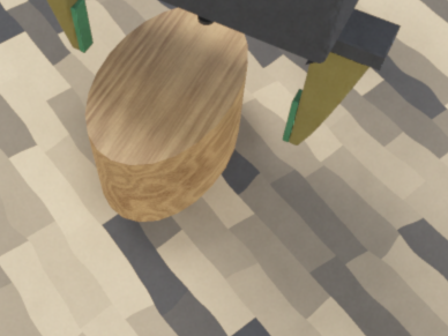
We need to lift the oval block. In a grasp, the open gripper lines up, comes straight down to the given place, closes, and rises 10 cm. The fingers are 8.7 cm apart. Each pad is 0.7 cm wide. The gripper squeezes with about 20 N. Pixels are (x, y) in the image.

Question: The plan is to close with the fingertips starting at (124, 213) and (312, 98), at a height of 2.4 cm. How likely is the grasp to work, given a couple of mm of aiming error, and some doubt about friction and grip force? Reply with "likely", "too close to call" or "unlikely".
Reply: unlikely
